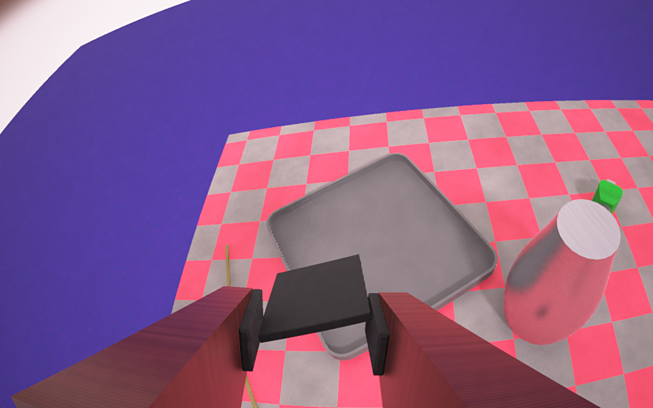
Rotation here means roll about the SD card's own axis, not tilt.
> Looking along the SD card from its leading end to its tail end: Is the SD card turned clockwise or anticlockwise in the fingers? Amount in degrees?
clockwise, 17°

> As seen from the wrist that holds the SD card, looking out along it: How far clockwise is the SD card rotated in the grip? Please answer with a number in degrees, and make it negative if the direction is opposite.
-17
